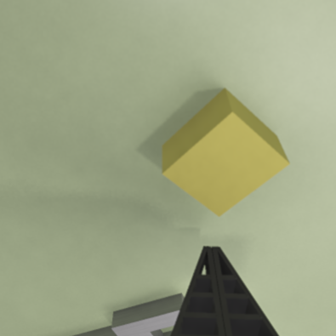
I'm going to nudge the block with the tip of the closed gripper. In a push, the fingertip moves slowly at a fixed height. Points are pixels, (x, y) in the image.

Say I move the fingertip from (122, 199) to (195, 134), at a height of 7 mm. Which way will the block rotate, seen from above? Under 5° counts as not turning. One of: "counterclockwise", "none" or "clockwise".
clockwise
